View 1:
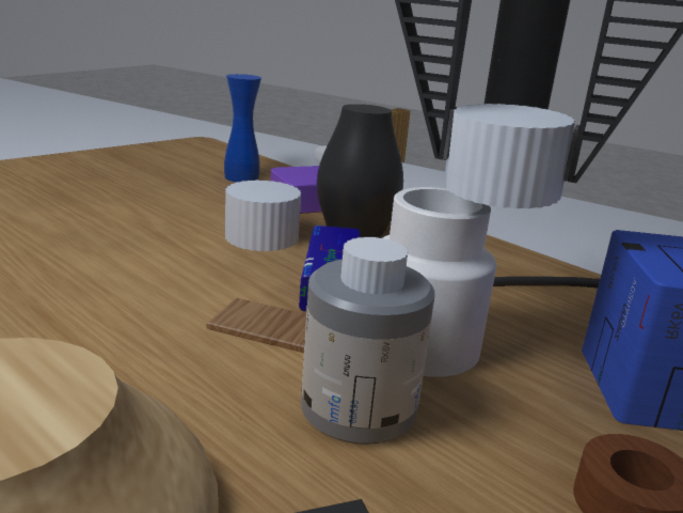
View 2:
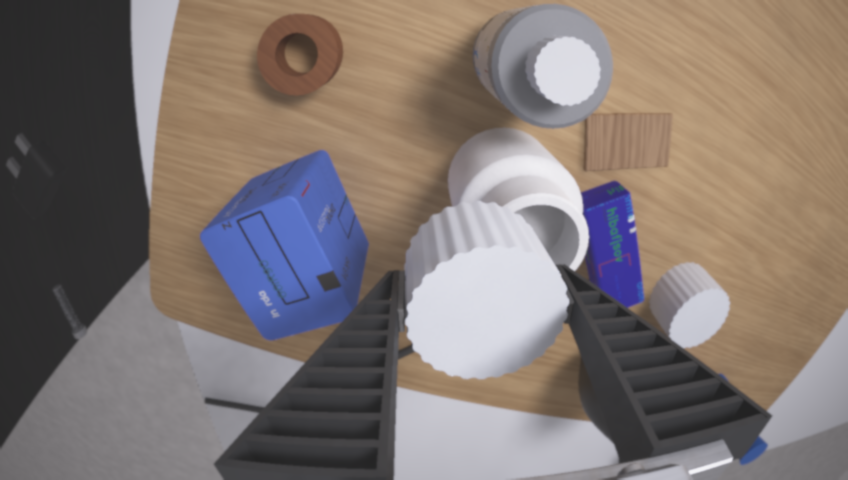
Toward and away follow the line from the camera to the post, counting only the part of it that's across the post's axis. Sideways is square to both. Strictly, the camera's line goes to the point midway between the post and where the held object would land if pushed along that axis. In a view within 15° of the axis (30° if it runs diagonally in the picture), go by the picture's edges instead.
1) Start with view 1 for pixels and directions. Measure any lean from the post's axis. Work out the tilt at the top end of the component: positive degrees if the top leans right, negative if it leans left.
-2°
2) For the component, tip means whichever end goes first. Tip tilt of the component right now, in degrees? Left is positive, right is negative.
-2°
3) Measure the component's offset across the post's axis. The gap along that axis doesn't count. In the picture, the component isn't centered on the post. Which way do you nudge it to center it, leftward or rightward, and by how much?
Leftward, 23.4 mm
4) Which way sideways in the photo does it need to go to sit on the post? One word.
left
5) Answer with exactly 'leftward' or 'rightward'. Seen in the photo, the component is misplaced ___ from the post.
rightward
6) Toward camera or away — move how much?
3.3 mm away from the camera.
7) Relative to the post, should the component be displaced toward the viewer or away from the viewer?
Away from the viewer
